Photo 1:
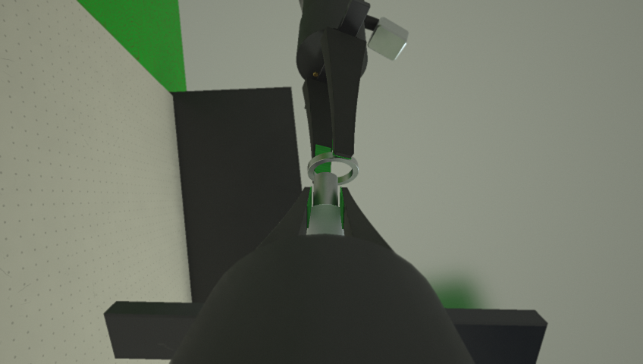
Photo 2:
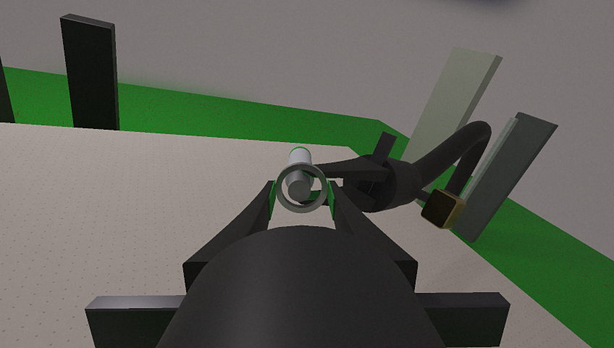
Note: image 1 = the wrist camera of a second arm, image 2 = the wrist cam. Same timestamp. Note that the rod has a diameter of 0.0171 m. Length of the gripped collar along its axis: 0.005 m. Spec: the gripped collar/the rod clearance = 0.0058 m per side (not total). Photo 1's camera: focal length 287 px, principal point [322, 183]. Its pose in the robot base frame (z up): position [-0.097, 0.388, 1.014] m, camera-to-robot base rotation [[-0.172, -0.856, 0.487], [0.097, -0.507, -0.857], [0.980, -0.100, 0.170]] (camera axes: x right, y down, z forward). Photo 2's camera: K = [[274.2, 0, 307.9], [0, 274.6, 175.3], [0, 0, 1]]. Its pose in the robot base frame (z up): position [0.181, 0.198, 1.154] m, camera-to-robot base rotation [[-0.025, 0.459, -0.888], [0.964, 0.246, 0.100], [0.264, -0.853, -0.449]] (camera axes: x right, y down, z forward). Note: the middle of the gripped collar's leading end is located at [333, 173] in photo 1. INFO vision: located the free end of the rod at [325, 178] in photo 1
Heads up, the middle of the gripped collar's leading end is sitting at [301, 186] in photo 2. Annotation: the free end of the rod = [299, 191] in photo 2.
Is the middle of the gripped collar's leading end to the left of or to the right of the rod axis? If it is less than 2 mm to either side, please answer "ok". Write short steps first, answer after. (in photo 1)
Leading end at [333, 173], rod at [325, 178]
Gap along the axis ≈ 4.7 mm
Pushed straight on, it lands at [333, 178]
Its miss has a component of 7.5 px right
Scale that way ≈ 1.4 px/mm
Offset = 7.5 / 1.4 = 5.4 mm
Answer: right
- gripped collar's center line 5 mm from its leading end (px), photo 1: [332, 167]
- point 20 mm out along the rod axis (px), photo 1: [325, 155]
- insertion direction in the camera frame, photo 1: [-0.01, 0.86, -0.51]
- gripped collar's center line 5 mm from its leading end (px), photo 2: [301, 189]
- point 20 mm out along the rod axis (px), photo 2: [299, 201]
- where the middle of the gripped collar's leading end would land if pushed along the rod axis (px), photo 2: [301, 184]
